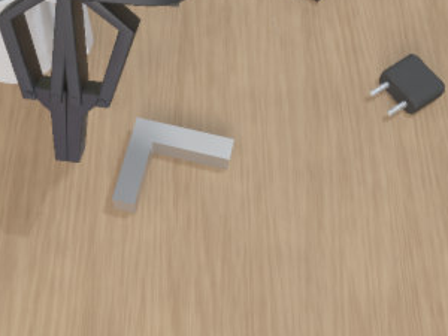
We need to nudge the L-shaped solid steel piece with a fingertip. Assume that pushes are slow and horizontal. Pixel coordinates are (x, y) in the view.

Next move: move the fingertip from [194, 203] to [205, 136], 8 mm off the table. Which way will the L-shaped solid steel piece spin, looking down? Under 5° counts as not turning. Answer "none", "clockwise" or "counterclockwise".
counterclockwise
